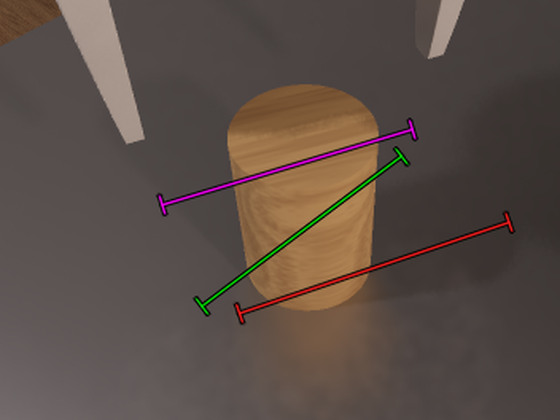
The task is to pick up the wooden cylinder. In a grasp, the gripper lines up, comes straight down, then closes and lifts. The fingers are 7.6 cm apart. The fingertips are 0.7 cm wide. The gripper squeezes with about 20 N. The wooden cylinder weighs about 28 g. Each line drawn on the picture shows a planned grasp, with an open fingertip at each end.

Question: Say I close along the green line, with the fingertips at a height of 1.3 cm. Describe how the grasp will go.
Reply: It's held firmly, and lifts cleanly.
